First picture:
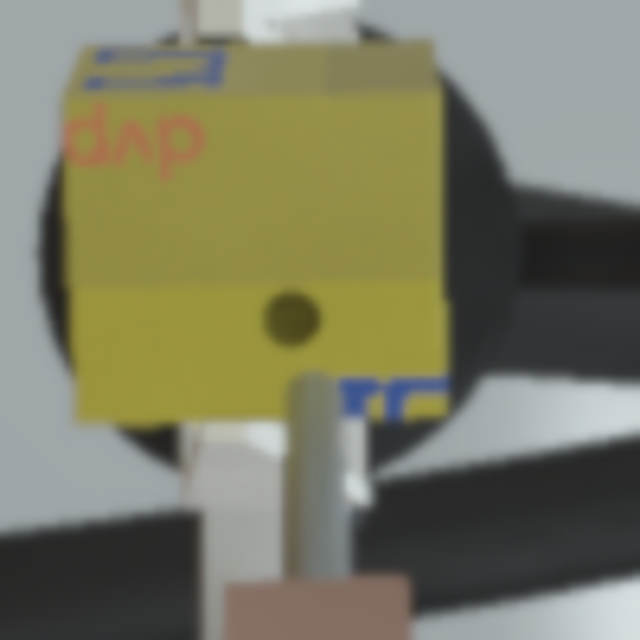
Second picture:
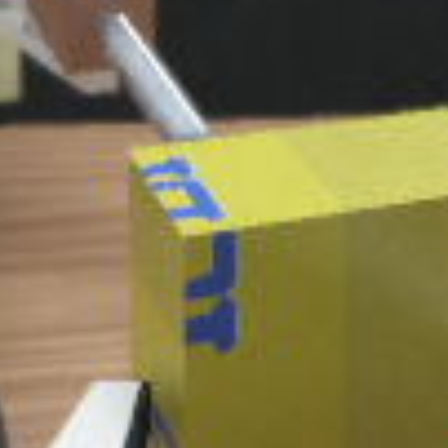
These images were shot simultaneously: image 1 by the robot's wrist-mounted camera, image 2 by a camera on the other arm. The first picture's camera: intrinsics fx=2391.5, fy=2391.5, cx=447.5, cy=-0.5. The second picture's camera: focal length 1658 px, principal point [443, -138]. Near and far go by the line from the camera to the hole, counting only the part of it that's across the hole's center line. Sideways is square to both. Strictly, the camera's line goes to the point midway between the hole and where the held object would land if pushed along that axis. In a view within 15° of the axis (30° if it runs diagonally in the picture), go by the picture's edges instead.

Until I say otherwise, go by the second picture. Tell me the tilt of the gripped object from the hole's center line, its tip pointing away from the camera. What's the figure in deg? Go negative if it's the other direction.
1
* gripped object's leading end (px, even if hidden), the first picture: [312, 395]
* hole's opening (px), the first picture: [291, 319]
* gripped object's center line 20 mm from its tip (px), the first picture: [315, 516]
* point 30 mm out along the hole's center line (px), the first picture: [282, 472]
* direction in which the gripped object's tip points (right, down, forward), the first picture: [-0.06, -0.24, 0.97]
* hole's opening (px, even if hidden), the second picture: [236, 275]
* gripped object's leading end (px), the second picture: [197, 152]
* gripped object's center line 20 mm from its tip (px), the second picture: [147, 82]
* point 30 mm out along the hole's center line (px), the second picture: [151, 149]
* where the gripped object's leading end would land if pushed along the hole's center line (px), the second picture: [267, 247]
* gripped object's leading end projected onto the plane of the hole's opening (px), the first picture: [315, 287]

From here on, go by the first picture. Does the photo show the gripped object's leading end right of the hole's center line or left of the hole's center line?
right

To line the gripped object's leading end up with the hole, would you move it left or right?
left
